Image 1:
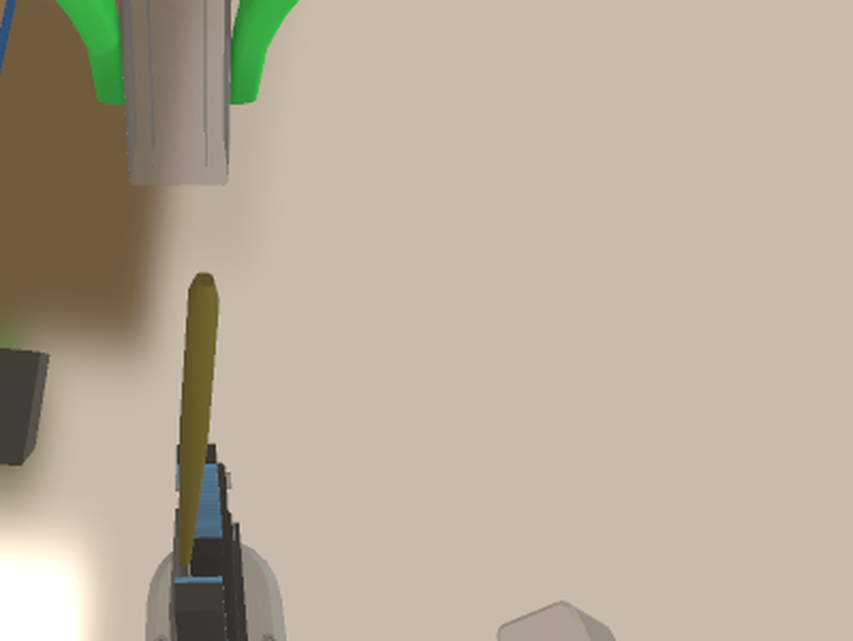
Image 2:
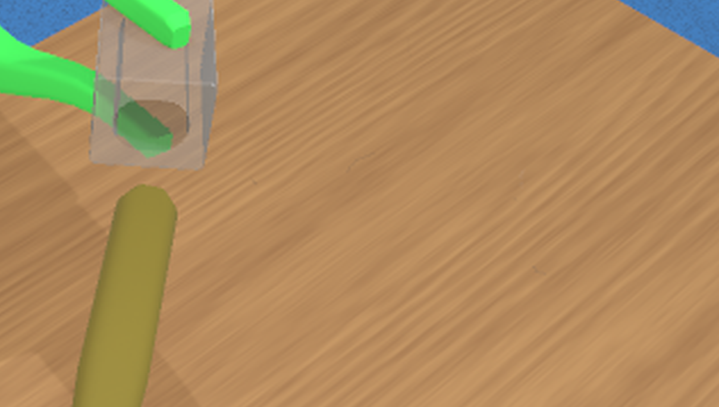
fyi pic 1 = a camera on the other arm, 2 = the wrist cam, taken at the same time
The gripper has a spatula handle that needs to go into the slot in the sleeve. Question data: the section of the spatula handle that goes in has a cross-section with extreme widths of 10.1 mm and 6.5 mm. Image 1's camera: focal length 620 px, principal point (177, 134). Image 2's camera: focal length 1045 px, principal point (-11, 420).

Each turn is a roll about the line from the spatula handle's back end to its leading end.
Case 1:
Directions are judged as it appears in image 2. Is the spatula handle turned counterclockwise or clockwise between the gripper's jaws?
clockwise
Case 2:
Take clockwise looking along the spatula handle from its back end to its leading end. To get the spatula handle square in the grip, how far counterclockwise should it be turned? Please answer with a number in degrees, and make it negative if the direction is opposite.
4
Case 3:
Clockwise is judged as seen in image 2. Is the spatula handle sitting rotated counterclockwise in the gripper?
no
